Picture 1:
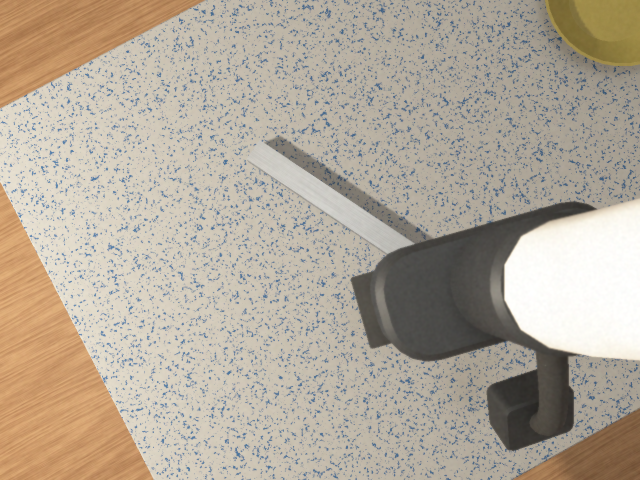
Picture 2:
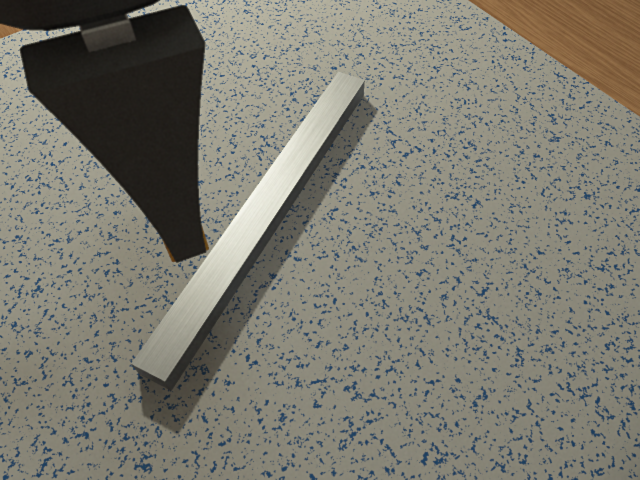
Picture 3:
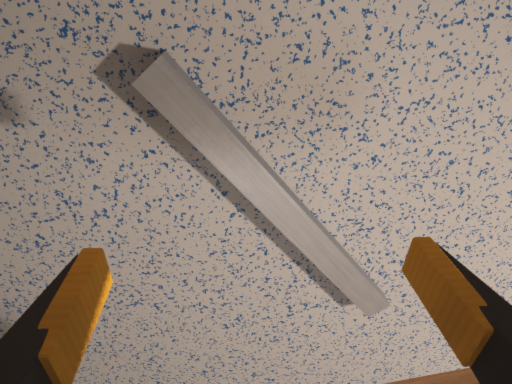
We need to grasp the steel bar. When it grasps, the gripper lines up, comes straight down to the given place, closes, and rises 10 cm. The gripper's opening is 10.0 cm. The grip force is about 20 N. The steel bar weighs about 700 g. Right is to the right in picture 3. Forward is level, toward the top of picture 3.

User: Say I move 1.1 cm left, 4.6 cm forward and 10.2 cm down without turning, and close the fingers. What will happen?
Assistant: A finger catches its edge, and pushes it aside.

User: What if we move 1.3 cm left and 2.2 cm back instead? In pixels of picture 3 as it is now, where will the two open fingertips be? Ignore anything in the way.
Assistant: [86, 312] and [360, 299]

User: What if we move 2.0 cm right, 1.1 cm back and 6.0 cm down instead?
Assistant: [193, 194] and [384, 190]

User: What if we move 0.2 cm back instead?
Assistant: [110, 269] and [404, 257]

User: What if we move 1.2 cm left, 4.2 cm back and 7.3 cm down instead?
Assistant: [144, 229] and [312, 224]
